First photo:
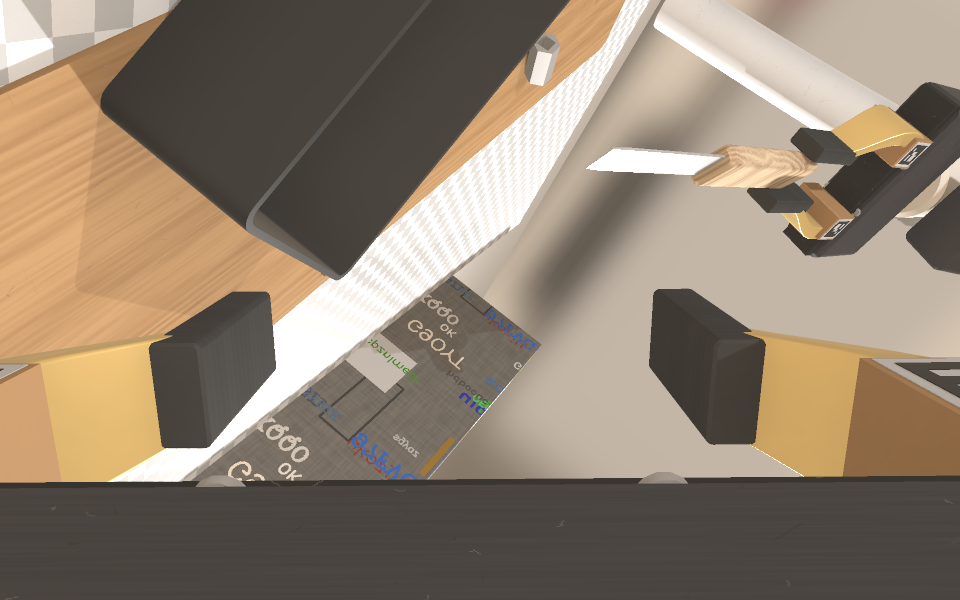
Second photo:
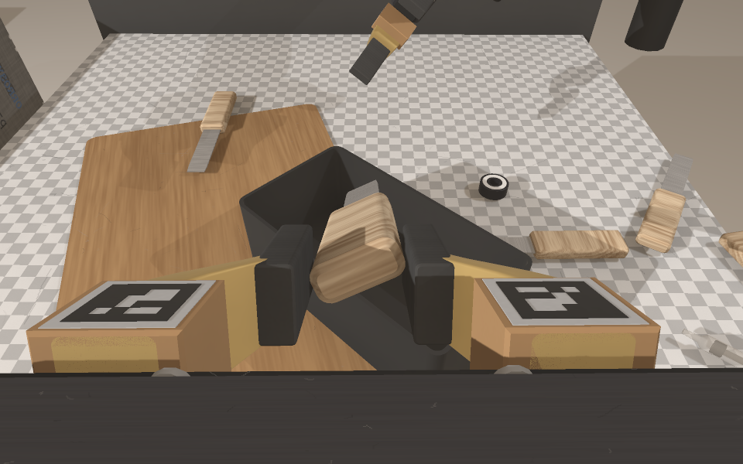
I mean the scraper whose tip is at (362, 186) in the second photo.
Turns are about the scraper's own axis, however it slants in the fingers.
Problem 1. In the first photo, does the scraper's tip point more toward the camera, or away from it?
Toward
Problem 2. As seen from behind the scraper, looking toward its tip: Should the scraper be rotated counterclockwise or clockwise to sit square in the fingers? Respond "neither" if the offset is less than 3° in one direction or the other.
Clockwise
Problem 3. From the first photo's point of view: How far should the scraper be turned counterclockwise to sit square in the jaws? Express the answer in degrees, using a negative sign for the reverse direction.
24
